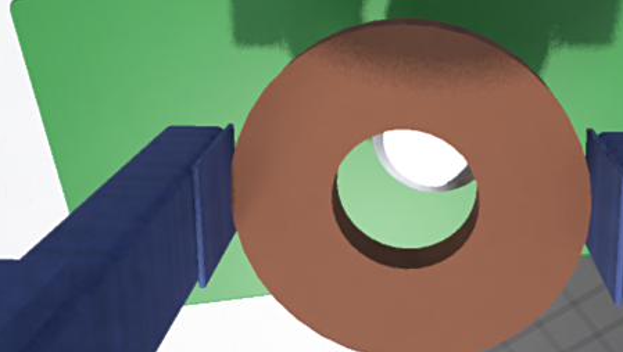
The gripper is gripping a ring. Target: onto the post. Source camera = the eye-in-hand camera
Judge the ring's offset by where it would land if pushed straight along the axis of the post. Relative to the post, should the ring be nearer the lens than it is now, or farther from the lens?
Nearer
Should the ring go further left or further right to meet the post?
right
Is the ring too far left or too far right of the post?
left
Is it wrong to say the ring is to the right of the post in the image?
Yes
